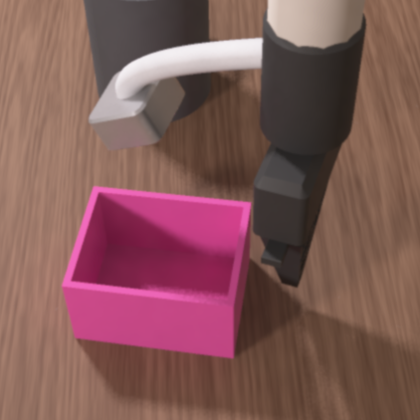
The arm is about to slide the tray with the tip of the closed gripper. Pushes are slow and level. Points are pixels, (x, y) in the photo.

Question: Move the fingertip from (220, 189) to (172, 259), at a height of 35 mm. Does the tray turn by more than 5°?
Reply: Yes.
